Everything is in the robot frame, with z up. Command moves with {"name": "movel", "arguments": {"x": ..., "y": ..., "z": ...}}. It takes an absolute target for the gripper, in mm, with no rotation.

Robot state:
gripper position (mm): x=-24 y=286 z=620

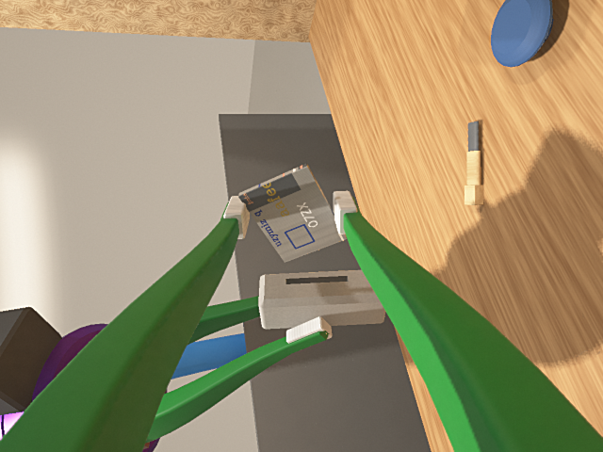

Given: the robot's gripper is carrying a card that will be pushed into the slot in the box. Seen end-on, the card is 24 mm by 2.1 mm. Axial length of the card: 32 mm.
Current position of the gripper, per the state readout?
x=-24 y=286 z=620
